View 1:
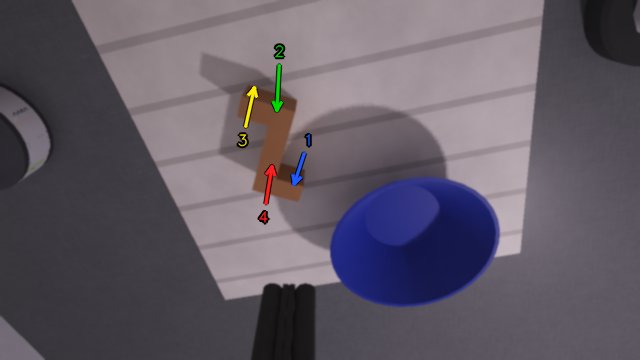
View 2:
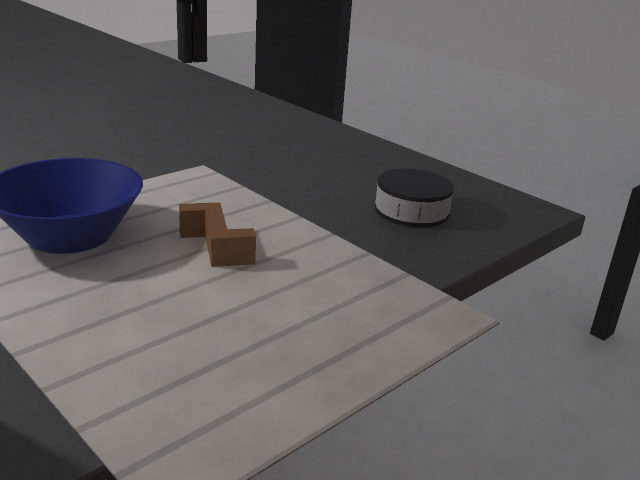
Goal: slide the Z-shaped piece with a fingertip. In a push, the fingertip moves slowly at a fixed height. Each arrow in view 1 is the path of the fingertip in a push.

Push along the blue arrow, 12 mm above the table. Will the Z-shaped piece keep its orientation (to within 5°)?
No
